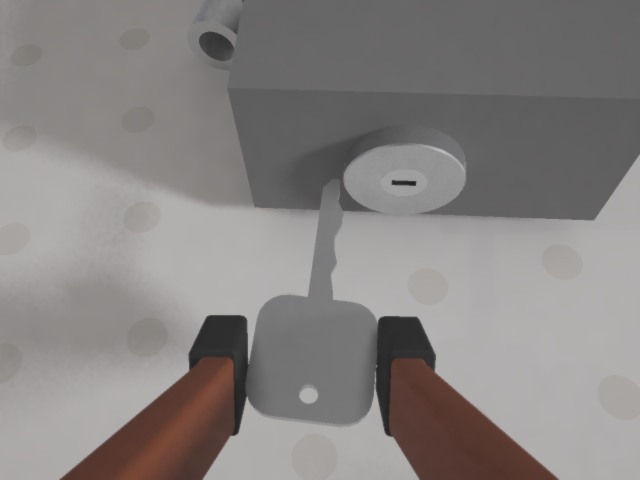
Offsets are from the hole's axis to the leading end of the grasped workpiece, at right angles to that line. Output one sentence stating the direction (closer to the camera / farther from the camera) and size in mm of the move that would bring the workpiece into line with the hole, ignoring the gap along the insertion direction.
Move it 5.9 mm farther from the camera.
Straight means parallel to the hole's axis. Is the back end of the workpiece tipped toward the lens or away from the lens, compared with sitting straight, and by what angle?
Away from the lens, 2°
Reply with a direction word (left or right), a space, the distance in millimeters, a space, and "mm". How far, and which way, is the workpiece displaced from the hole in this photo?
left 17.2 mm
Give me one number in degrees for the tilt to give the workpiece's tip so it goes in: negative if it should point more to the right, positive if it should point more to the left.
+3°
